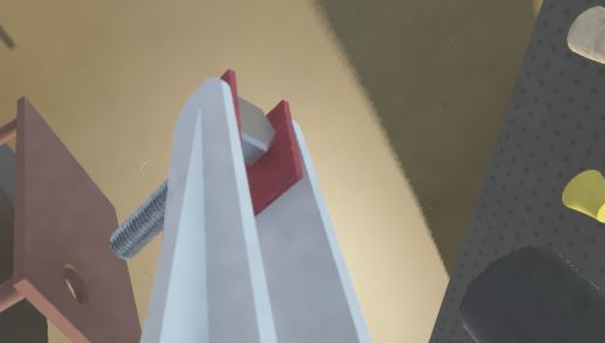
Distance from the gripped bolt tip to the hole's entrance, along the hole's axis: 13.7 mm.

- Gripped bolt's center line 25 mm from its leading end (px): (179, 190)
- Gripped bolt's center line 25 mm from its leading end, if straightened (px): (209, 194)
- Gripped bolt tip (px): (122, 245)

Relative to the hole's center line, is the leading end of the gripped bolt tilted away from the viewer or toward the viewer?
Away
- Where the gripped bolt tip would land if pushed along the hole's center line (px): (75, 273)

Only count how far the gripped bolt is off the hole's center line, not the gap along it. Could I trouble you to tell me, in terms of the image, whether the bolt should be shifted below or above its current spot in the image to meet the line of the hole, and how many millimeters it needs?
Below, 2.6 mm

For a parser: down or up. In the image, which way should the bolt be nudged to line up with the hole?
down

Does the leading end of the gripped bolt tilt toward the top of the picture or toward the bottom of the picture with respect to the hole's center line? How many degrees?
9 degrees down

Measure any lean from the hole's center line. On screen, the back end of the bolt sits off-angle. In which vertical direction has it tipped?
Up
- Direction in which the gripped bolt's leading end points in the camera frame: [-0.57, 0.63, 0.52]
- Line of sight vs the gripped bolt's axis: 44 degrees

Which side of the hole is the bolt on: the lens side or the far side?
the far side
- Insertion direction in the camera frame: [-0.86, 0.51, 0.03]
